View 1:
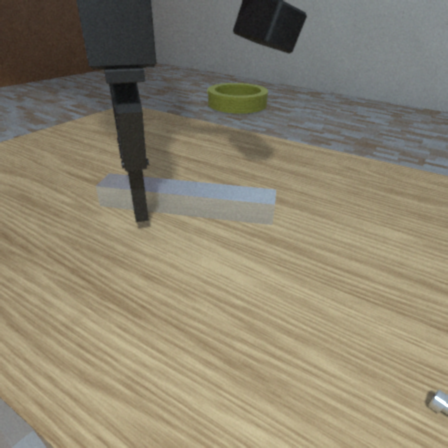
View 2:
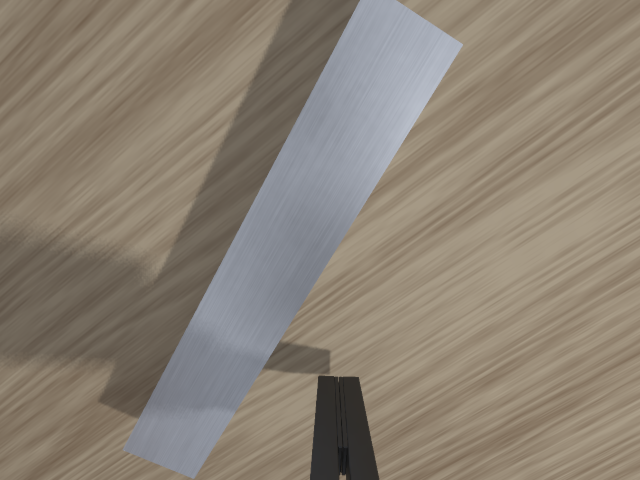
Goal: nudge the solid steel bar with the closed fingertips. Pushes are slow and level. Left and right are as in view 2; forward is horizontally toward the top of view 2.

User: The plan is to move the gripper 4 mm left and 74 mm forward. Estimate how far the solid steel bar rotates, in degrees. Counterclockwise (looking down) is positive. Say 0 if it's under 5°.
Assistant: 14

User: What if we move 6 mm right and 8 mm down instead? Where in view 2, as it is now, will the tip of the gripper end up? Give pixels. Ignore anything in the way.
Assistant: [353, 374]

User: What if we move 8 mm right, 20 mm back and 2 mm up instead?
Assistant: [360, 443]

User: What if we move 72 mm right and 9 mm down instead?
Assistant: [547, 371]

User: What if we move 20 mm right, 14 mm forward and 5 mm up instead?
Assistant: [404, 360]
